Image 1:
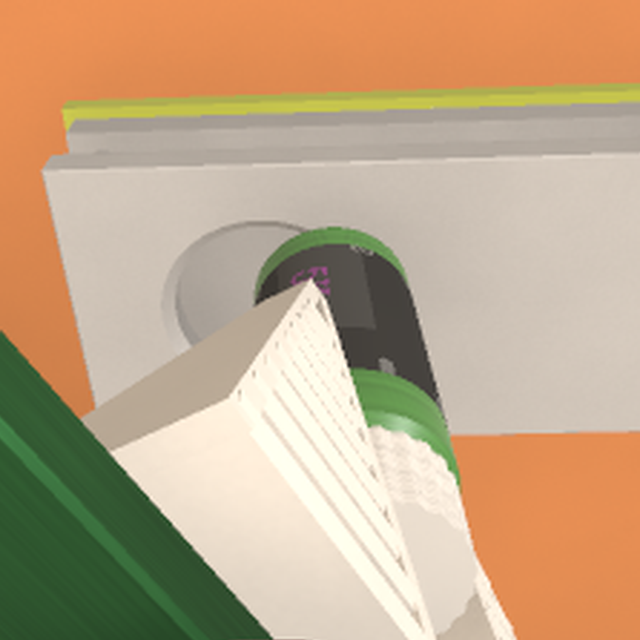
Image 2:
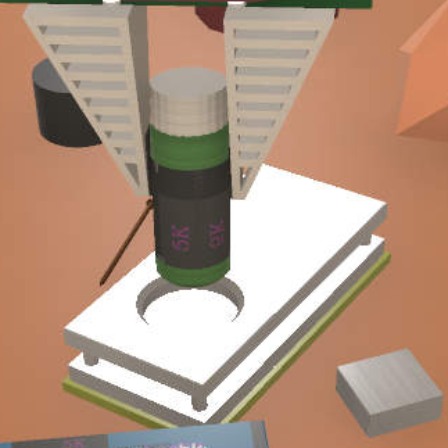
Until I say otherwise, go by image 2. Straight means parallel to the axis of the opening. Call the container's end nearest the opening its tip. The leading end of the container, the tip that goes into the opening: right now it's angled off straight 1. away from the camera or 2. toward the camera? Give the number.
2

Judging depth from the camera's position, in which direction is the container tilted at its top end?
Away from the camera's position

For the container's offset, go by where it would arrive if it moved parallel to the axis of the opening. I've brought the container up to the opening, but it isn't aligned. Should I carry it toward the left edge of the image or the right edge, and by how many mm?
The left edge, 1.6 mm

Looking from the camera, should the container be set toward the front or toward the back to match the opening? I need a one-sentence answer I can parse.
It should be set toward the front.
